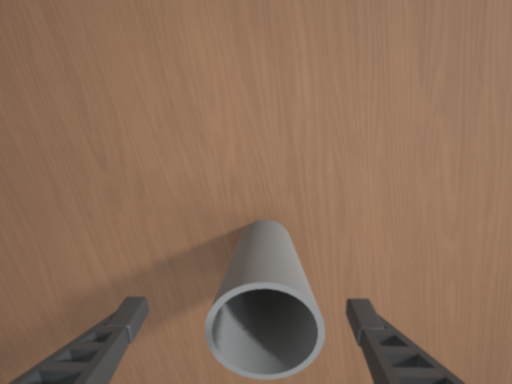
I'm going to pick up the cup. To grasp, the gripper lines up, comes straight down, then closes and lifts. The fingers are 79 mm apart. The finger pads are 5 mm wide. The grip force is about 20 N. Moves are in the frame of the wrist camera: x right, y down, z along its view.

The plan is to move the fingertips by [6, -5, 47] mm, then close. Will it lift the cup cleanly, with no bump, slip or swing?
No.

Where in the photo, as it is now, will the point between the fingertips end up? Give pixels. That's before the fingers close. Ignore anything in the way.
[259, 262]

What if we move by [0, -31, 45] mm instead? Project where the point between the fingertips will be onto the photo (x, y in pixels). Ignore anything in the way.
[248, 217]

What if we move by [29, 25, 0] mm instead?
[318, 368]

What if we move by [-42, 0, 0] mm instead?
[141, 305]

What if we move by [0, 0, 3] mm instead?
[246, 302]

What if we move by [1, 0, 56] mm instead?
[250, 268]

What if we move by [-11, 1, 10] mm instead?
[221, 299]

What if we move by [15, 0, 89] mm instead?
[271, 255]

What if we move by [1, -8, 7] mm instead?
[249, 280]
